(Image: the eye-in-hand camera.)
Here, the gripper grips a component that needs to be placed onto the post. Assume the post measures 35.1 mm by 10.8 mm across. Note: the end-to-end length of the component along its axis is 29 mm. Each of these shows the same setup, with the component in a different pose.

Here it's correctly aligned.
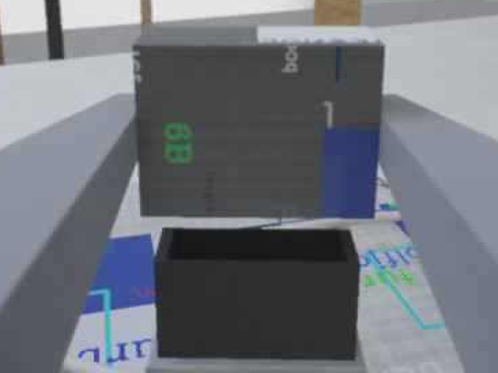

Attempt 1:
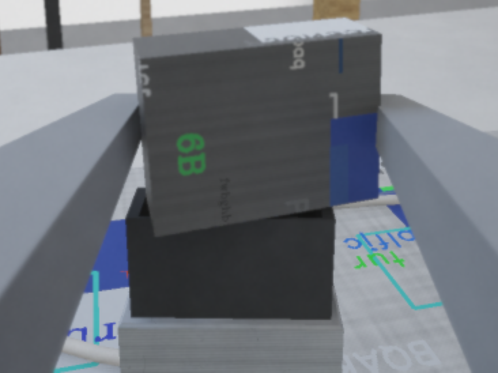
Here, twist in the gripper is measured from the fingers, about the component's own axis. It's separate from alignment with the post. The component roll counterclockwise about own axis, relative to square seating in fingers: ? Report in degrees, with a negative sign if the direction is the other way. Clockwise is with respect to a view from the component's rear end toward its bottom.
+15
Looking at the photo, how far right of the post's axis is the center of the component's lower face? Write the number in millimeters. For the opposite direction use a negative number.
+5.0

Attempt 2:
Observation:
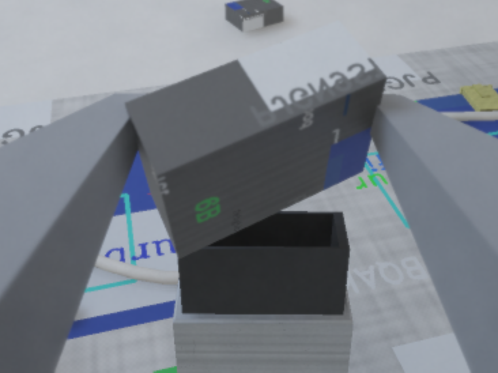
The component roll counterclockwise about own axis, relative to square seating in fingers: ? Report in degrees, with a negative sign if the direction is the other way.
+27
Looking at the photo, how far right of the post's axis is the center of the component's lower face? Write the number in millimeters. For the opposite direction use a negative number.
-1.0
